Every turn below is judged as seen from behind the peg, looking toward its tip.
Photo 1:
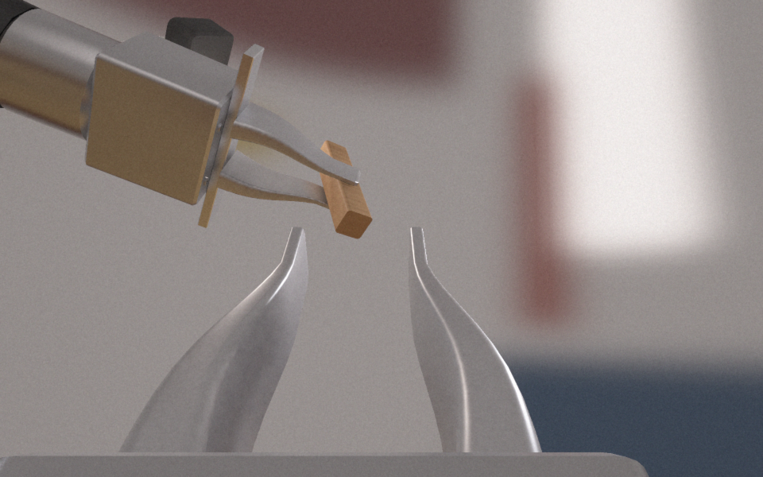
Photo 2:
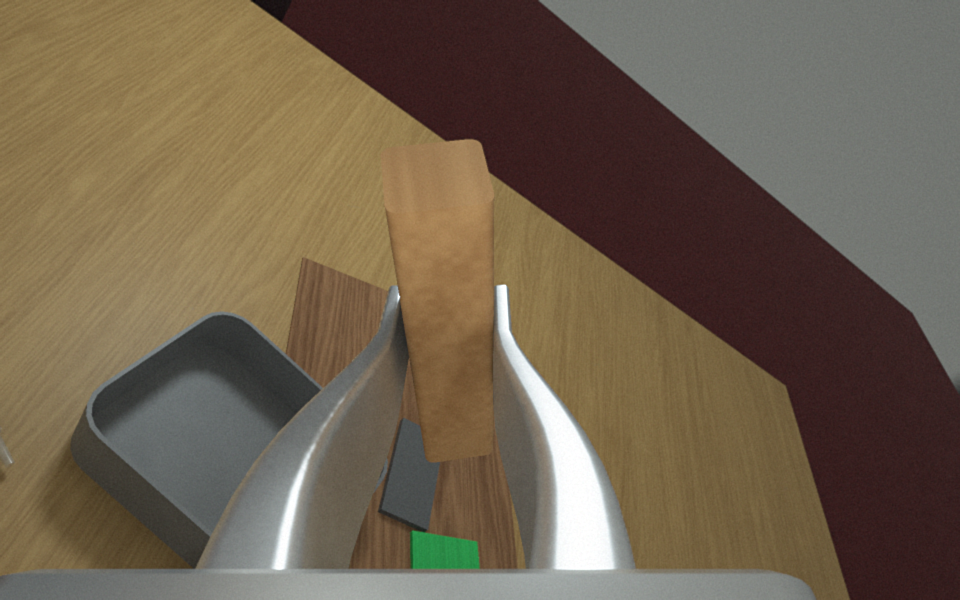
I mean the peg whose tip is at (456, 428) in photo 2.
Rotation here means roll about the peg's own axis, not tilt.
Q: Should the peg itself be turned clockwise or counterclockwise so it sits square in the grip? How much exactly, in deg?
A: Clockwise, 9°
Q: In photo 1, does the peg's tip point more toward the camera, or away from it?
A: Toward
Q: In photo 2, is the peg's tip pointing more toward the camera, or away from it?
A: Away
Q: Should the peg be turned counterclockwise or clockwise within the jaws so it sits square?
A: Clockwise
